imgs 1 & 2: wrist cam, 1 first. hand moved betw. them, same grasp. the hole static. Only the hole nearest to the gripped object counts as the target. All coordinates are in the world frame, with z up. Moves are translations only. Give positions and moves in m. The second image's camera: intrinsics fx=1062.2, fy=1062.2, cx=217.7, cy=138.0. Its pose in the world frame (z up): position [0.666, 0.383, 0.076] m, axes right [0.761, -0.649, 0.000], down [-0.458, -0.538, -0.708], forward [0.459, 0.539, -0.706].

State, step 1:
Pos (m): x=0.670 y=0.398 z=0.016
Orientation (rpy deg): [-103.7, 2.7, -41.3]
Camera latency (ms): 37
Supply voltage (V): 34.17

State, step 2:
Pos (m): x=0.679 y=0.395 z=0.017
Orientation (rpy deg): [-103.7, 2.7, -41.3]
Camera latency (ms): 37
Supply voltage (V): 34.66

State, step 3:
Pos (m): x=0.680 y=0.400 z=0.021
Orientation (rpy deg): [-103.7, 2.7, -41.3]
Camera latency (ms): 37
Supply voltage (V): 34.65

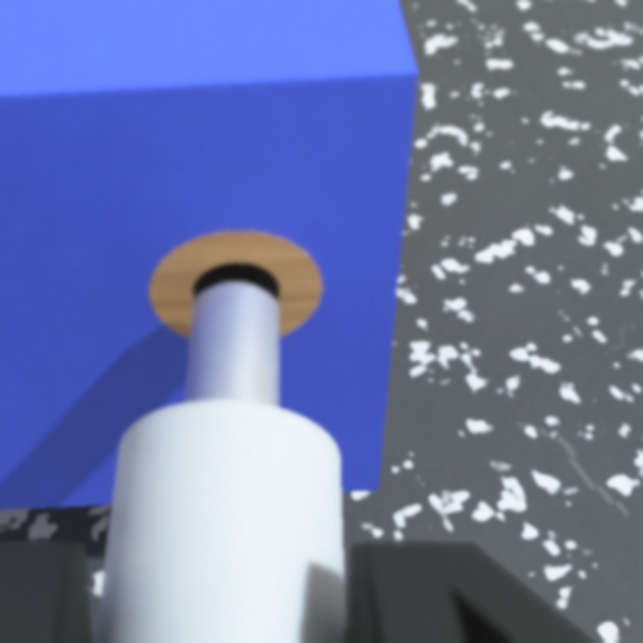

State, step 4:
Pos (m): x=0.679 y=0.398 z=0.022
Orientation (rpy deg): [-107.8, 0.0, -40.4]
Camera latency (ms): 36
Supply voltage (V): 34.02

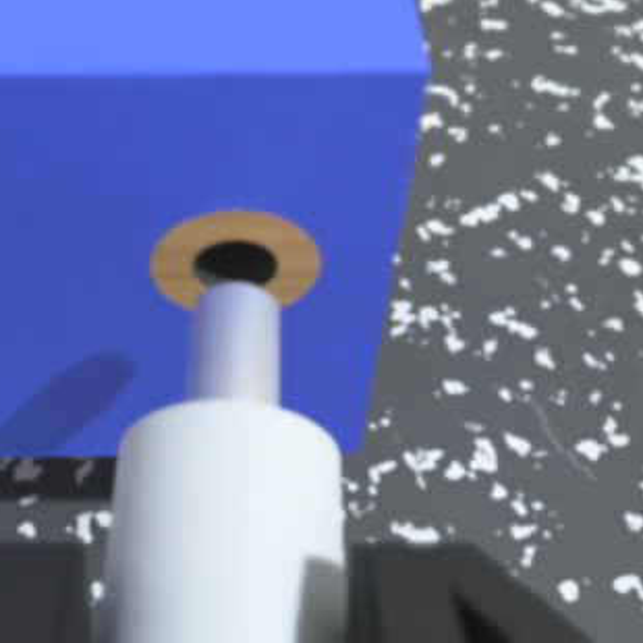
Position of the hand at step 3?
x=0.680 y=0.400 z=0.021
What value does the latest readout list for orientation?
[-107.8, 0.0, -40.4]
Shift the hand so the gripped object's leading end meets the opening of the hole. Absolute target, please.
x=0.681 y=0.400 z=0.021
